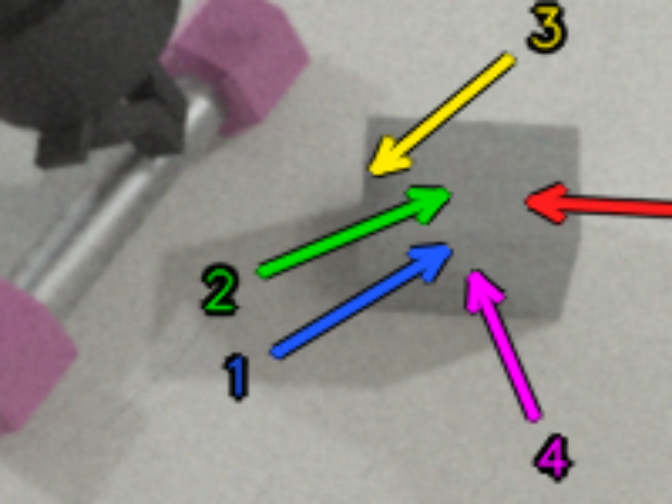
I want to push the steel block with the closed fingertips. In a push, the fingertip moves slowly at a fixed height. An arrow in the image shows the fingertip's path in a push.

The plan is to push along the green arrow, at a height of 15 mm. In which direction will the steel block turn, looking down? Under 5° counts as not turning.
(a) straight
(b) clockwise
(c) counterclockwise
b
